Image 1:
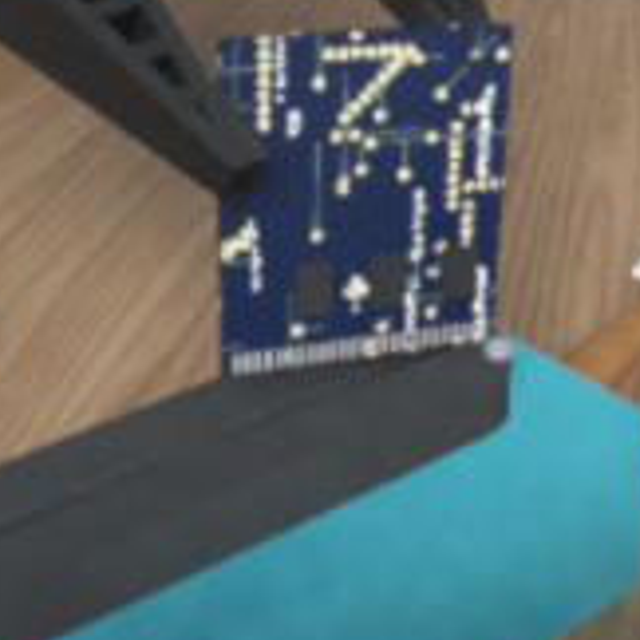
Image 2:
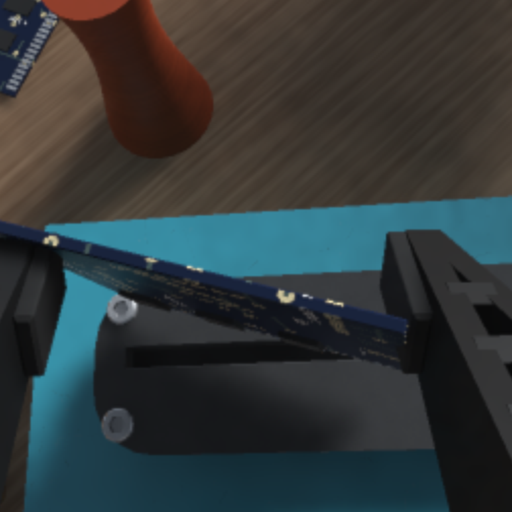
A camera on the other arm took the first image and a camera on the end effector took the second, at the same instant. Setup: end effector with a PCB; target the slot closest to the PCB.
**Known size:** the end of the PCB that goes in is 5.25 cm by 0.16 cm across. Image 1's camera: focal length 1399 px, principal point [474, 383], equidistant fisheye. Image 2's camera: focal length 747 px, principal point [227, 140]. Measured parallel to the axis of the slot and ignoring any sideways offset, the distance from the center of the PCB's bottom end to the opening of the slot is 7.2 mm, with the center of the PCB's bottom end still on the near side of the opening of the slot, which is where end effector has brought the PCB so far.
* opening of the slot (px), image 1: [352, 381]
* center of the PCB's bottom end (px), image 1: [360, 355]
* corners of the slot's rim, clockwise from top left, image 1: [223, 428], [456, 332], [469, 339], [236, 438]
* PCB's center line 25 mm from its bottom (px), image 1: [364, 226]
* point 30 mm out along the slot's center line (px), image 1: [349, 235]
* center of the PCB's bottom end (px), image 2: [262, 329]
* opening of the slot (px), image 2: [264, 352]
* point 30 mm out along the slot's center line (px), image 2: [246, 328]
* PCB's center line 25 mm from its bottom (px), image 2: [234, 311]
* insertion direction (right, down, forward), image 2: [0.14, 0.38, 0.91]
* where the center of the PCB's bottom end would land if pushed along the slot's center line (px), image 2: [265, 334]
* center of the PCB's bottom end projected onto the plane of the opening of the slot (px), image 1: [361, 389]
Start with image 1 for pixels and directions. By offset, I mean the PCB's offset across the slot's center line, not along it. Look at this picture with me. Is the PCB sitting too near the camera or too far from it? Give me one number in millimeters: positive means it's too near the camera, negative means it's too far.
+2.8 mm
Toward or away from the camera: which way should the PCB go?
Away from the camera
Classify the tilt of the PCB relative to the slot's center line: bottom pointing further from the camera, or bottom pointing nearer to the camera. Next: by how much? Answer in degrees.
4 deg nearer
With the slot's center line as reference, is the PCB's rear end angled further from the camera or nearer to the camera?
further
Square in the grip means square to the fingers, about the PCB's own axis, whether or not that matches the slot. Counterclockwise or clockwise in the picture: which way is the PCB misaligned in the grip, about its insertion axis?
clockwise
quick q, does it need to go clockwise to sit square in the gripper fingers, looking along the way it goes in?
no
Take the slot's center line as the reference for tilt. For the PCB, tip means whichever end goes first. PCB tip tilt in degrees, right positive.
-2
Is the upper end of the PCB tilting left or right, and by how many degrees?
Right, 2 degrees
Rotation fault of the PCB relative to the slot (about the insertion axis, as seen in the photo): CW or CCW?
CW
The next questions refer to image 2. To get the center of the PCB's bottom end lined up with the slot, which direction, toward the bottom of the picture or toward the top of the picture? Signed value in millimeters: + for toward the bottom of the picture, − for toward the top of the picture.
+3.2
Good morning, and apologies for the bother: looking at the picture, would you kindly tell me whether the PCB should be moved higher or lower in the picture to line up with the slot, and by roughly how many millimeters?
Lower, by 3.2 mm
